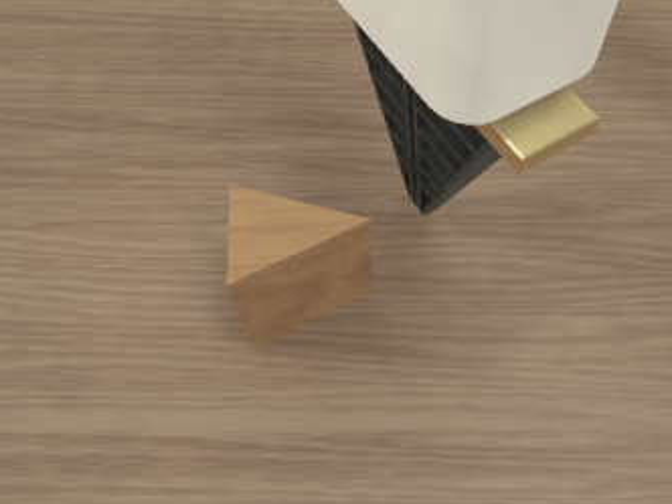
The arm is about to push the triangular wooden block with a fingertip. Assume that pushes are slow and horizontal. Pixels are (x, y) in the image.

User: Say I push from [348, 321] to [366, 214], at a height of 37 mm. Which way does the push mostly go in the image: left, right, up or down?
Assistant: up

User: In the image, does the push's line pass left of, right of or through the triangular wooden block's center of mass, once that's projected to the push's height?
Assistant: Right of it

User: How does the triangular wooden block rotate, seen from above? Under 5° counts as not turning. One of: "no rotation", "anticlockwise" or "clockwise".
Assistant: anticlockwise
